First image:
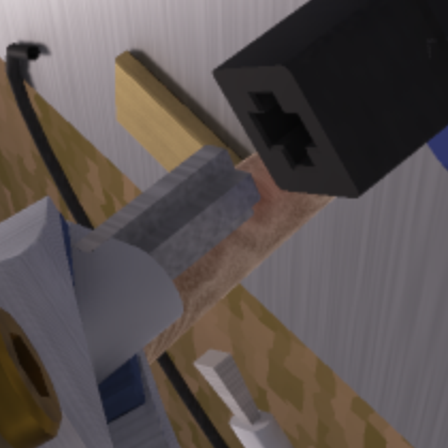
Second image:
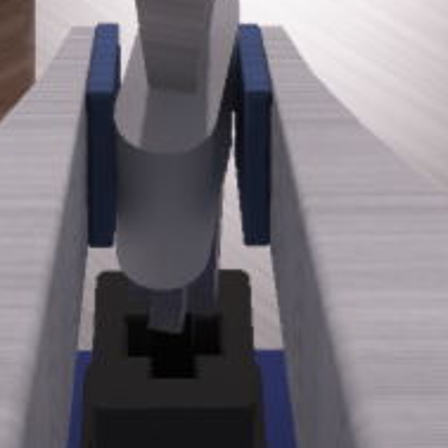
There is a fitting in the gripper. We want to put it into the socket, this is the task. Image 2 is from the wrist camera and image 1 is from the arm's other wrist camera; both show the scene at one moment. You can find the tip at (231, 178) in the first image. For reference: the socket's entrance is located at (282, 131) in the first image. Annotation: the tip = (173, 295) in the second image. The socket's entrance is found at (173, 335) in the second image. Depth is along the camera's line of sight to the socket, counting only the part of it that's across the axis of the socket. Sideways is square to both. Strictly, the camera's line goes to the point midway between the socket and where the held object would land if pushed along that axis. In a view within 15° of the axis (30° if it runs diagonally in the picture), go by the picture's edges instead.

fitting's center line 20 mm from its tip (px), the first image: (97, 283)
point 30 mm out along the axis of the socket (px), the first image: (81, 285)
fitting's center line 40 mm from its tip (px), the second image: (180, 29)
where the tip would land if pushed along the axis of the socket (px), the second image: (173, 351)
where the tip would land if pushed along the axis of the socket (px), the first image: (291, 132)
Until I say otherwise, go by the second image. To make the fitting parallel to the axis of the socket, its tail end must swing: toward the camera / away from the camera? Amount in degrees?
away, 4°
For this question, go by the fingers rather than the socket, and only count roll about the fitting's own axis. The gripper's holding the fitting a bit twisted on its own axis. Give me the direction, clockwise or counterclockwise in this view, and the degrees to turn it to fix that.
Counterclockwise, 11°
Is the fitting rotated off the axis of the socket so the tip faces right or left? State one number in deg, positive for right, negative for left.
-1
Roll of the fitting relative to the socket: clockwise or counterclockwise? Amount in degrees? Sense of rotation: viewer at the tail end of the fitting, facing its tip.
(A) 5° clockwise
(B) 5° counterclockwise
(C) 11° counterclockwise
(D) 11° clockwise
D
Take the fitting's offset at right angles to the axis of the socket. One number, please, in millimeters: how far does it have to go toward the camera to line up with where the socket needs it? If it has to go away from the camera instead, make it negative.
-2.0 mm
